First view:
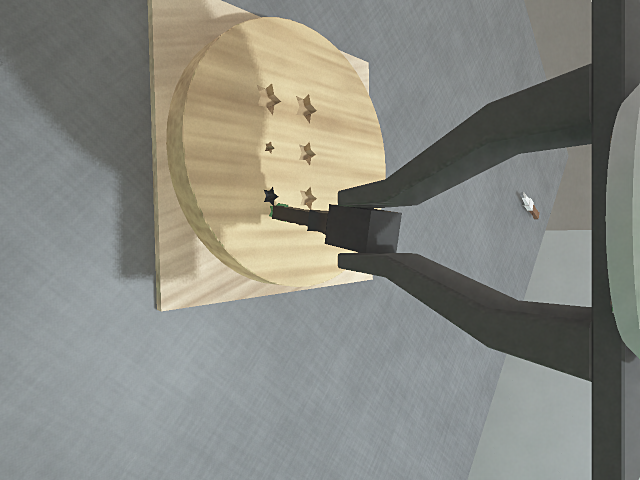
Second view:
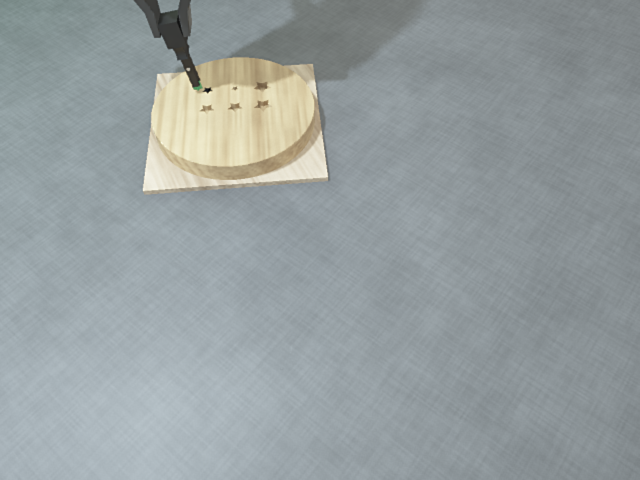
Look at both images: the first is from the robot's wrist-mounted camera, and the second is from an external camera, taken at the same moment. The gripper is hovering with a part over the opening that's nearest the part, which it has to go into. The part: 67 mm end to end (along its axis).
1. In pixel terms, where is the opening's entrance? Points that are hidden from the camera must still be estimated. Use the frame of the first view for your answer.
[270, 196]
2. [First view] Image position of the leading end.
[274, 211]
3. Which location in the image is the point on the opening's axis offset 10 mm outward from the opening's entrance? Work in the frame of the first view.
[283, 194]
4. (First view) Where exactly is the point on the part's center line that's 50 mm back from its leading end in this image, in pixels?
[350, 226]
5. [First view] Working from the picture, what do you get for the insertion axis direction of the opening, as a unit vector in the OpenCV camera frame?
[-0.69, 0.00, 0.72]
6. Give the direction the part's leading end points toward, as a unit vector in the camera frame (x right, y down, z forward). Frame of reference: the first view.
[-0.66, -0.17, 0.73]
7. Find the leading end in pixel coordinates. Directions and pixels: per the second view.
[198, 88]
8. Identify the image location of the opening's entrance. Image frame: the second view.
[207, 90]
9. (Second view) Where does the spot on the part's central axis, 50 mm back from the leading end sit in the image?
[176, 36]
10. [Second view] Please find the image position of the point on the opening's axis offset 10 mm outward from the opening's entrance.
[205, 80]
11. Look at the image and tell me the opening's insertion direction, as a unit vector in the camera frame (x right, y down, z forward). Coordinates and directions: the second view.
[0.01, 0.59, 0.81]
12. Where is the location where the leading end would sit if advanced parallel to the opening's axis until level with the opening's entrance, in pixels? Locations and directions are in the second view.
[199, 90]
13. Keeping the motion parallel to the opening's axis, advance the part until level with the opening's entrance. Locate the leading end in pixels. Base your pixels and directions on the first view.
[271, 211]
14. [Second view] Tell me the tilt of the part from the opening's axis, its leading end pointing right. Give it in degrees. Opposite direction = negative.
9
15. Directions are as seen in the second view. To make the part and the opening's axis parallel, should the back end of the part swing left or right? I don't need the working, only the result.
right
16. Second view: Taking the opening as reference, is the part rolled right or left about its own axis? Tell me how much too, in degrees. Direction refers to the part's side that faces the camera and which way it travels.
left, 2°
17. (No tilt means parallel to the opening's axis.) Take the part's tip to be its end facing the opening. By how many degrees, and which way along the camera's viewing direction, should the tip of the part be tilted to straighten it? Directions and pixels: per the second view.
4° away from the camera
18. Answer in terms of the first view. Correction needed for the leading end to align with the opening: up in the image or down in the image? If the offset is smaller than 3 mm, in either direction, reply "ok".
up
